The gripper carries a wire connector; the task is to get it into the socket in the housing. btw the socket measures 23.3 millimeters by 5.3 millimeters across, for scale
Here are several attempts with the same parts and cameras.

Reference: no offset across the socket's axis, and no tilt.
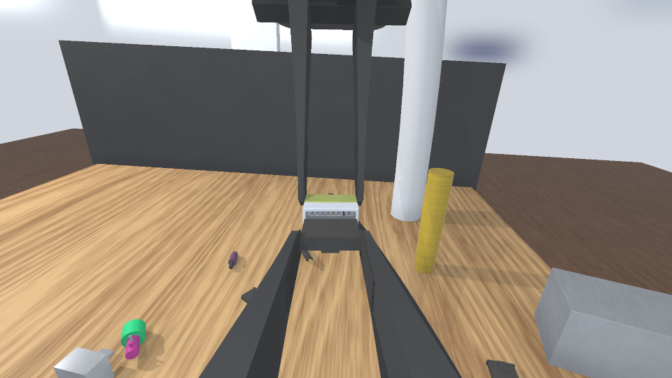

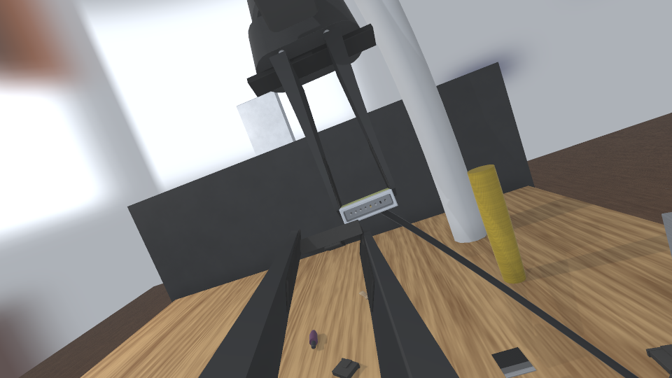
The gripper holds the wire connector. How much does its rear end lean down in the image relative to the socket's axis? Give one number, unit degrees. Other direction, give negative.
-15

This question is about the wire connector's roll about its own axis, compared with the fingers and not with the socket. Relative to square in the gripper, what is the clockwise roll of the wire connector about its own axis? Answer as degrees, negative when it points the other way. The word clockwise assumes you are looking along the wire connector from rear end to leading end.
-18

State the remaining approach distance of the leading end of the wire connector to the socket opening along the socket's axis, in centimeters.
Hard to tell when looking along the axis: roughly 0.30 to 1.70 cm. A look from the side would settle it.

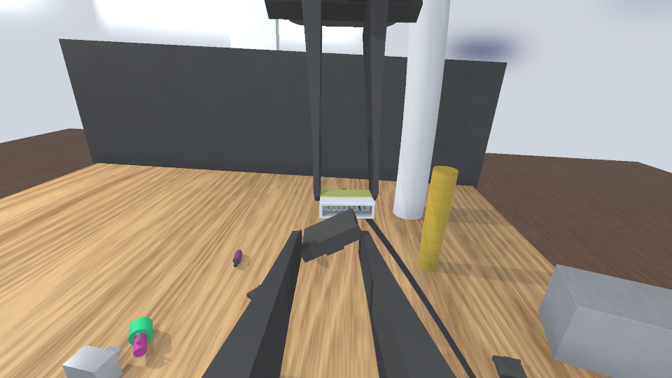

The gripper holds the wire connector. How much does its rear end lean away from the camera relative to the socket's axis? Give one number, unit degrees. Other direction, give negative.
2

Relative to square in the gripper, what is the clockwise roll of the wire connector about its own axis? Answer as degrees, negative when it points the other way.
-25

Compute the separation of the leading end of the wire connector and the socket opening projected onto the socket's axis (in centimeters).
1.01
